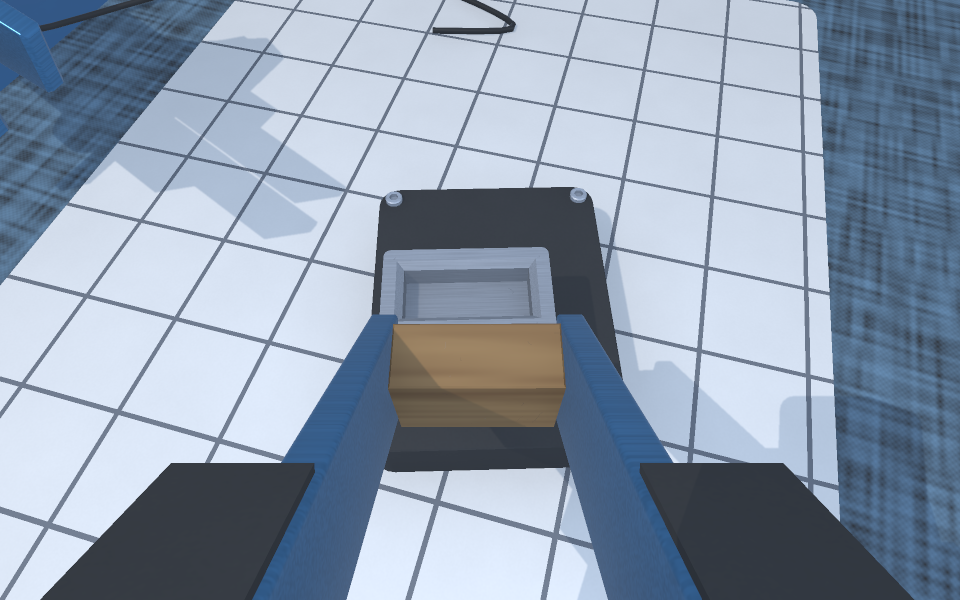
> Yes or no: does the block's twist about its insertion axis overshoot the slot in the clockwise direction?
Yes

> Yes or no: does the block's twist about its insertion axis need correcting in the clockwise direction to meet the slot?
No

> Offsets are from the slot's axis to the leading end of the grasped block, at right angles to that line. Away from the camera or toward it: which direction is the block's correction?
Away from the camera.

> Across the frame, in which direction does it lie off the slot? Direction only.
right

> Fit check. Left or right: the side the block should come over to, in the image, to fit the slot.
Left

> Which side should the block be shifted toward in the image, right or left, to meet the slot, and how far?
Left, 2 mm
